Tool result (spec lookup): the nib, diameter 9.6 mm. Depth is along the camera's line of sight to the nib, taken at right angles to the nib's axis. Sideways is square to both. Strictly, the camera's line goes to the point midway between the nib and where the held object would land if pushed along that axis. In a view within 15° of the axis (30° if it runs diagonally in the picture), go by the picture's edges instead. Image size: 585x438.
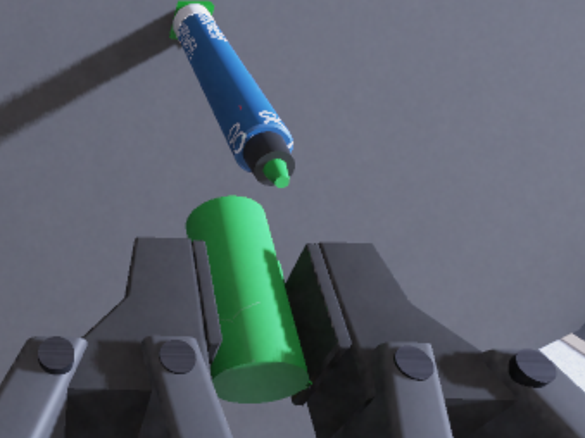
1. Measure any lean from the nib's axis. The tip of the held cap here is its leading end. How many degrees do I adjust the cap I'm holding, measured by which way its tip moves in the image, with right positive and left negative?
-8°
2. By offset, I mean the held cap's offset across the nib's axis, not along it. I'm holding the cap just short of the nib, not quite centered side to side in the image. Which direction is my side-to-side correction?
Rightward.
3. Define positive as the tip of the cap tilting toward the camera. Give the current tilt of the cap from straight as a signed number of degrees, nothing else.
12
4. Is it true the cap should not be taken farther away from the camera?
No
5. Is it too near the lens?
Yes
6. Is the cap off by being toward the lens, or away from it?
Toward the lens, 12 mm.
